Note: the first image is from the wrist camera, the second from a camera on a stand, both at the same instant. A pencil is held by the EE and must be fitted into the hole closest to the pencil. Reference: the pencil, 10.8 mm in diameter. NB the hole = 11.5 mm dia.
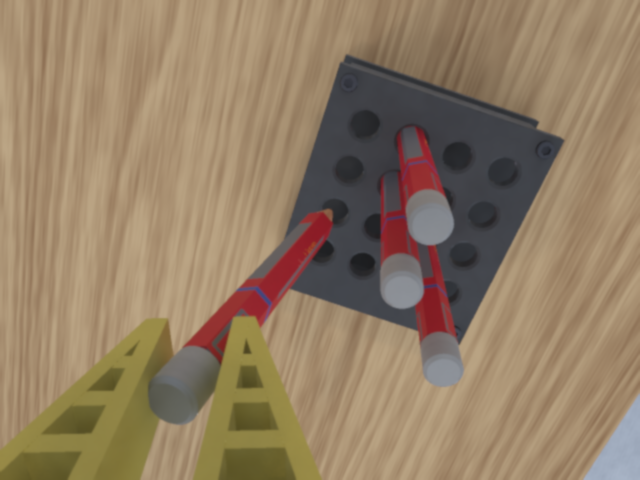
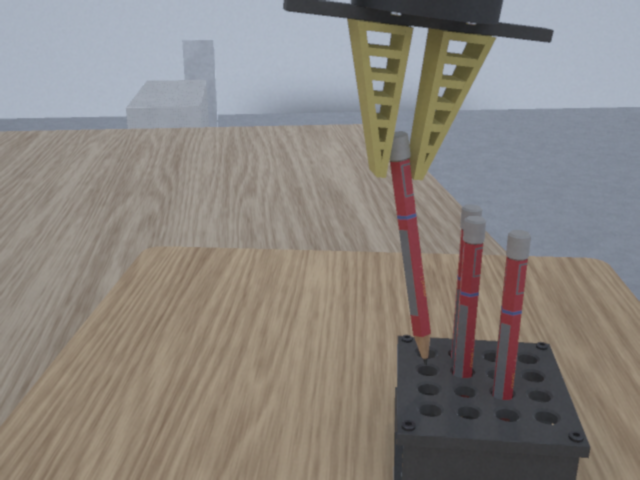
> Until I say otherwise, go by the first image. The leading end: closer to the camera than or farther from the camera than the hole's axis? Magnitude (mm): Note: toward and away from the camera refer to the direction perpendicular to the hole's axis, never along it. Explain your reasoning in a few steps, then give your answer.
The first image: leading end at (331, 209), hole at (334, 212)
The second image: leading end at (426, 364), hole at (428, 388)
Let g be the gap along the axis, d the offset away from the first image's camera, and s the offset to the right in the first image
s ≈ -1.4 mm
In the first image it looks -1.0 mm out along the axis: 0.35 g + 0.94 d + 0.01 s = -1.0
In the second image it looks 11.8 mm out along the axis: 0.85 g - 0.52 d + 0.09 s = 11.8
Solving: g = 10.9 mm, d = -5.1 mm
So: 5.1 mm closer
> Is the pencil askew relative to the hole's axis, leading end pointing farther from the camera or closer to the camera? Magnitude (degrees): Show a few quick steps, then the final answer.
Leading end at (331, 209)
50 mm back along its center line: (292, 255)
If it were straight, that would be at (318, 265)
The difference has a component of 2.0 px closer to the camera
At about 2.93 px/mm, that's 2.0 / 2.93 = 0.7 mm
Its back end leans asin(0.7 / 50) = 1° that way, so its leading end points farther from the camera
So: 1° farther
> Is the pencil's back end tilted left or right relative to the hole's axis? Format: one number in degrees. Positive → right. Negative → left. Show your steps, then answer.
Leading end at (331, 209)
50 mm back along its center line: (292, 255)
If it were straight, that would be at (318, 265)
The difference has a component of 26.9 px left
At about 3.26 px/mm, that's 26.9 / 3.26 = 8.3 mm
Its back end leans asin(8.3 / 50) = 10° that way, so its leading end points right
So: -10
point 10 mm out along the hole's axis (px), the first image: (332, 221)
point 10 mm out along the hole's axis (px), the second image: (430, 371)
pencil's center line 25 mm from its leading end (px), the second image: (420, 322)
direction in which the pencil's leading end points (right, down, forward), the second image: [0.16, 0.93, 0.34]
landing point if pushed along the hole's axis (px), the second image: (424, 382)
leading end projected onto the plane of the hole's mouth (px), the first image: (333, 200)
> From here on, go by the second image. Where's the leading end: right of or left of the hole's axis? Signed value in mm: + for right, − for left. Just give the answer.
-2.3
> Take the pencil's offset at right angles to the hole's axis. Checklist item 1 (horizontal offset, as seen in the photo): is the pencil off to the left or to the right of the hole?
Left
